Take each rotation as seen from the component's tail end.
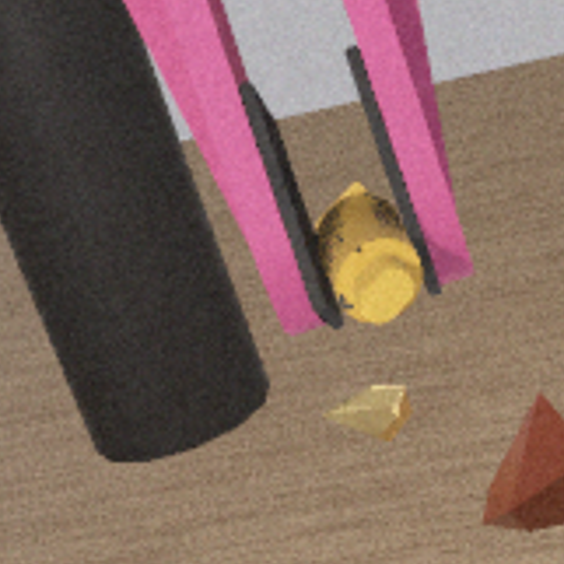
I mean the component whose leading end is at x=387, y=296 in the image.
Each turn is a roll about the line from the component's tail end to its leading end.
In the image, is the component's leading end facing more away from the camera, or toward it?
Toward
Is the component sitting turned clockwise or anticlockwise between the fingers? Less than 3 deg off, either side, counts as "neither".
Clockwise
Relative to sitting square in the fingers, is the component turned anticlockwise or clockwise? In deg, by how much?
Clockwise, 27 deg
